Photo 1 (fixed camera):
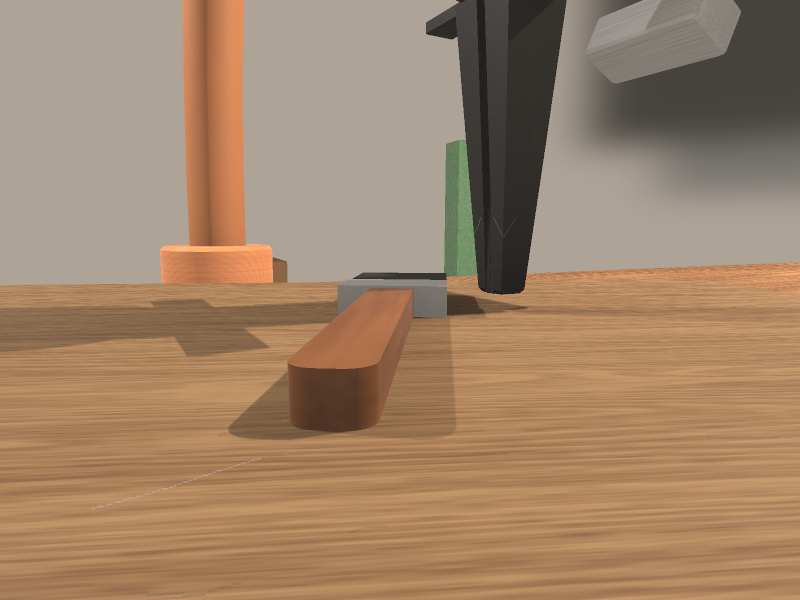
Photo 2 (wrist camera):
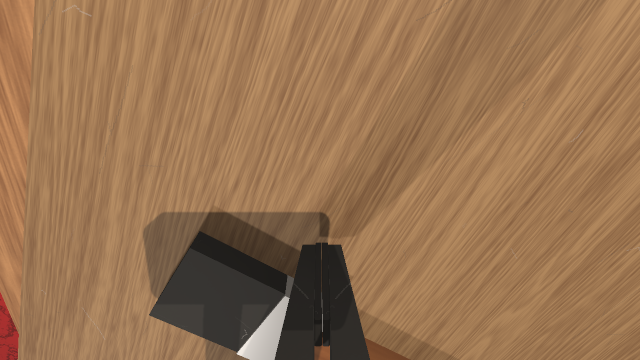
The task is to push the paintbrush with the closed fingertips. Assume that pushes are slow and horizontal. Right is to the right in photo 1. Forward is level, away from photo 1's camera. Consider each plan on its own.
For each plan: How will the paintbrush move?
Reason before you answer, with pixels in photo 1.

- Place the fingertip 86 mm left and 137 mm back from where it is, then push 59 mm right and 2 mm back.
Center of mass: [390, 304]
Path: [193, 379] to [499, 384]
Looking along the push, its line passes 114 mm right of the center of mass.
Pushing on the right turns it counterclockwise.
Answer: It slides, and turns counterclockwise by about 20° (seen from above).

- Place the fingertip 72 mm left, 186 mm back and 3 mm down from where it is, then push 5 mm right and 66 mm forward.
Center of mass: [390, 304]
Path: [146, 537] to [305, 369]
Looking along the push, its line passes 10 mm left of the center of mass.
The fingertip meets that side 45° from head-on, so it slides along it, and the force ends up near the center of mass.
Answer: It slides along with almost no turn.

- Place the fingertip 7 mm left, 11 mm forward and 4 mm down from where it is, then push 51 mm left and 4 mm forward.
Center of mass: [390, 304]
Path: [482, 297] to [373, 296]
Looking along the push, its line passes 39 mm right of the center of mass.
Pushing on the right turns it counterclockwise.
Answer: It slides, and turns counterclockwise by about 20° (seen from above).

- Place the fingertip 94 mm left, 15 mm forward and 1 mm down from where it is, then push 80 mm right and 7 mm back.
Center of mass: [390, 304]
Path: [298, 289] to [466, 291]
Looking along the push, its line passes 36 mm left of the center of mass.
Pushing on the left turns it clockwise.
Answer: It slides, and turns clockwise by about 30° (seen from above).

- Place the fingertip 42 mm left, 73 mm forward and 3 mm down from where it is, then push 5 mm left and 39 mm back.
Center of mass: [390, 304]
Path: [406, 281] to [397, 289]
Looking along the push, its line passes 4 mm right of the center of mass.
That leaves almost no lever to turn it.
Answer: It slides along with almost no turn.
